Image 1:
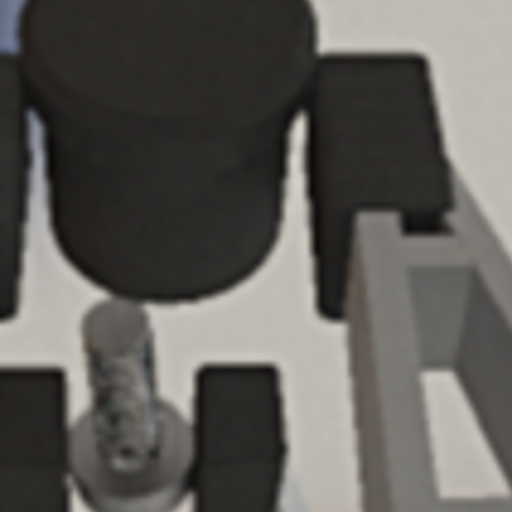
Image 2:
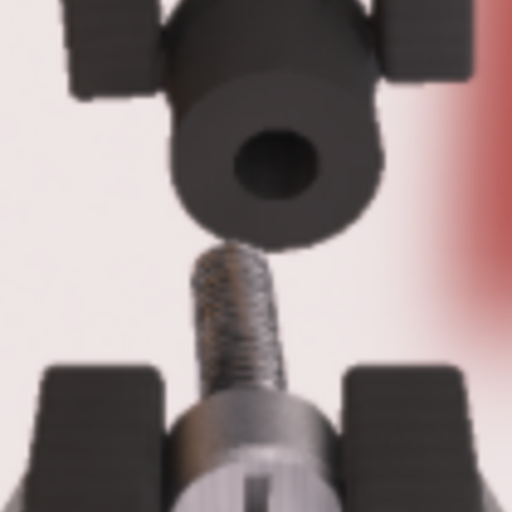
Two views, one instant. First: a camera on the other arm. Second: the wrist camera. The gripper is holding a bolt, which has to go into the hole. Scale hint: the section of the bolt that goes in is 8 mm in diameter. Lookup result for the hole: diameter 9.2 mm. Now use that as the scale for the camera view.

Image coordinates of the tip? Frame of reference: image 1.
(116, 323)
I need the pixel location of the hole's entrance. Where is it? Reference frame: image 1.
(166, 209)
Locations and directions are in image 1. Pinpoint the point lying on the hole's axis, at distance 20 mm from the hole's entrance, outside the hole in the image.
(164, 325)
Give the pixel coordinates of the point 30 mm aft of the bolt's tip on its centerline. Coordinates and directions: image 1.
(132, 461)
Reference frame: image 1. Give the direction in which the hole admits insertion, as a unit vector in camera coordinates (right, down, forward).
[0.01, -0.69, -0.72]
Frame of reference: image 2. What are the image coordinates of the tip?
(230, 273)
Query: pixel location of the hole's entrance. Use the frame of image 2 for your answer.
(276, 165)
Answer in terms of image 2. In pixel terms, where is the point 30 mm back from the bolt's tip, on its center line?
(253, 491)
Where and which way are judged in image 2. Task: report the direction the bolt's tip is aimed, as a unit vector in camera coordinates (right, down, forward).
[-0.07, -0.64, 0.76]
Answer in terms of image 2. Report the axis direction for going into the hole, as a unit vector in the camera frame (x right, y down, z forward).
[-0.02, -0.64, 0.77]
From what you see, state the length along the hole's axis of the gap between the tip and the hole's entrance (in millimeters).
19.2 mm
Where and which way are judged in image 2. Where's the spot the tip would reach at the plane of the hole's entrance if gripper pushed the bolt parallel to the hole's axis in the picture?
(228, 165)
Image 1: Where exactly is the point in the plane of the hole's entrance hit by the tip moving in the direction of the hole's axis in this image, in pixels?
(112, 211)
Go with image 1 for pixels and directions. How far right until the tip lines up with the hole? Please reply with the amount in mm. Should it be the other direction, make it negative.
5.2
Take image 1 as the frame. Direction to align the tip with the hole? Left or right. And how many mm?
right, 5.2 mm
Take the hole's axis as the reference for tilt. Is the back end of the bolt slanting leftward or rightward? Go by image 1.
It slants rightward.
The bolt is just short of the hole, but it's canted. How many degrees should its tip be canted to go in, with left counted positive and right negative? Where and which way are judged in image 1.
-3°
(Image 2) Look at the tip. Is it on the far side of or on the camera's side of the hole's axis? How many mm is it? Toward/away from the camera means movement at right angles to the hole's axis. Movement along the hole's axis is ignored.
camera's side, 0.3 mm
